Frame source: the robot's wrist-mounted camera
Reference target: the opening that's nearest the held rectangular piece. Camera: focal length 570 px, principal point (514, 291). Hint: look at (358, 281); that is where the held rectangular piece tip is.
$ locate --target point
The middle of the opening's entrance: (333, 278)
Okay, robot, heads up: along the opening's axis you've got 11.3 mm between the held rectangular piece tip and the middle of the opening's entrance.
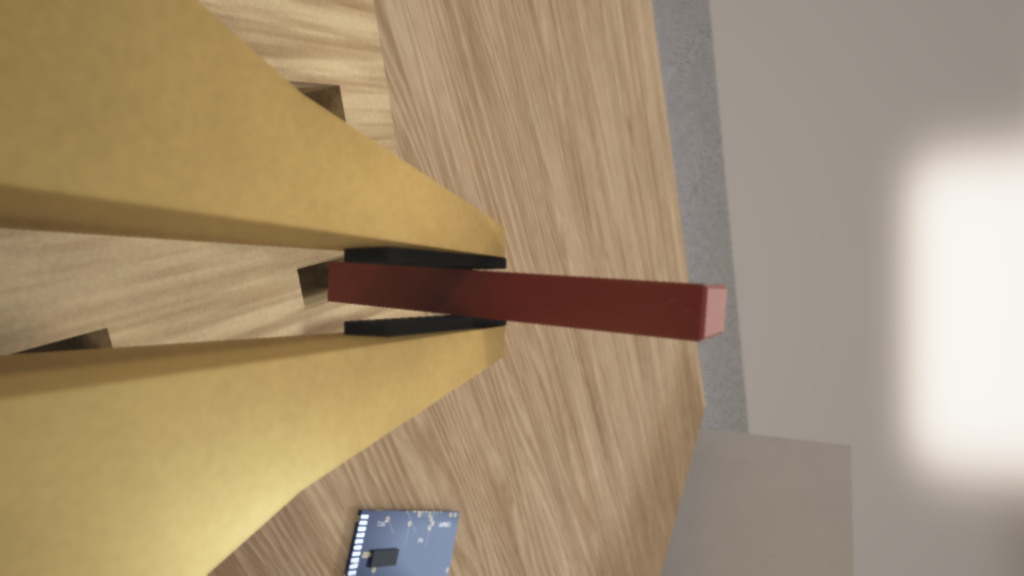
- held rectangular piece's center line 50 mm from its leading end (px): (567, 299)
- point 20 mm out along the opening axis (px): (399, 277)
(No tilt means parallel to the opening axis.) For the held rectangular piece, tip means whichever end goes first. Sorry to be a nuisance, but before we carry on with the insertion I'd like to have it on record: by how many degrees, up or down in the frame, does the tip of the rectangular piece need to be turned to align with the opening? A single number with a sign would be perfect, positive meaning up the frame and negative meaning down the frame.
-4°
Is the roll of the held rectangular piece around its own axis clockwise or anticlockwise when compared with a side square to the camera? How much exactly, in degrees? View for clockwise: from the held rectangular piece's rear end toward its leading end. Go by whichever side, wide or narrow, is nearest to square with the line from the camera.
anticlockwise, 3°
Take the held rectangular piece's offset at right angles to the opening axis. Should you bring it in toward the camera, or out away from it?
Out away from it
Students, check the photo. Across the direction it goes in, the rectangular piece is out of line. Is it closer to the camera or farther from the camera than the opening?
Closer
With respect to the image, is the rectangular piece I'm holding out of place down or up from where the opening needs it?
down
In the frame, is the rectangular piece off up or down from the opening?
down
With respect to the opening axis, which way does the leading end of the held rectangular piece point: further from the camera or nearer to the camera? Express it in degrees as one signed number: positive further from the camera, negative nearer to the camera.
0
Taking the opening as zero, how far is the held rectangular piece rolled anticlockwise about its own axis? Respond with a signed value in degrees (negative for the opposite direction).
-14
